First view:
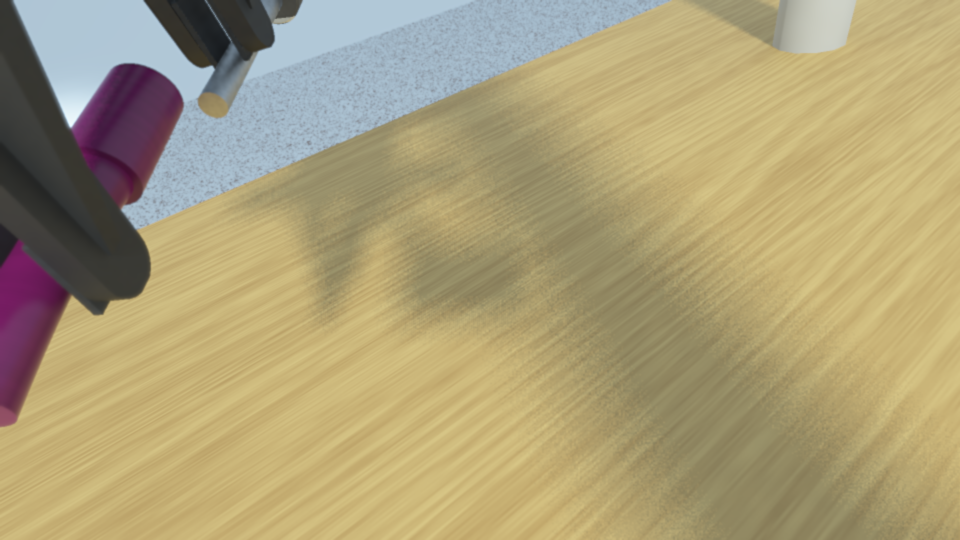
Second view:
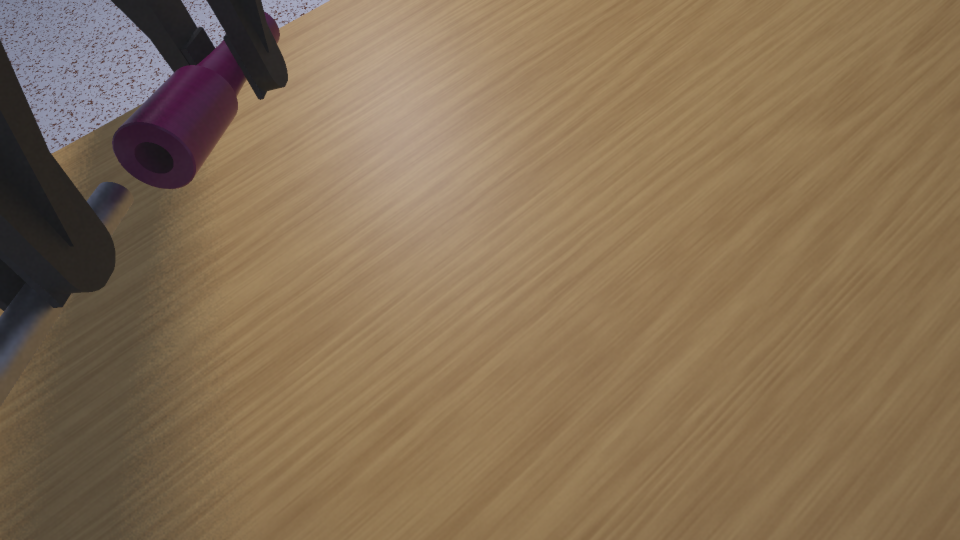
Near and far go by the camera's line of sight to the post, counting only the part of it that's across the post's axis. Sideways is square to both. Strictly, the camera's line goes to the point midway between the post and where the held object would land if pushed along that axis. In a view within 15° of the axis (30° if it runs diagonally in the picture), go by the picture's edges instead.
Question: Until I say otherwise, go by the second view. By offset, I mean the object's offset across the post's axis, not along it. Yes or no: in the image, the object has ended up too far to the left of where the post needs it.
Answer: No

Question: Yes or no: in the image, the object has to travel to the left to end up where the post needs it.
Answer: Yes

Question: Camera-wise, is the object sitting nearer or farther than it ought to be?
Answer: nearer

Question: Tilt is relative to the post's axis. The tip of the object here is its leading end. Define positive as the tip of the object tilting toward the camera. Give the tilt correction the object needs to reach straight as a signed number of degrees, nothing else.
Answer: -2.2

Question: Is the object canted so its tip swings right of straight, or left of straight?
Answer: Left
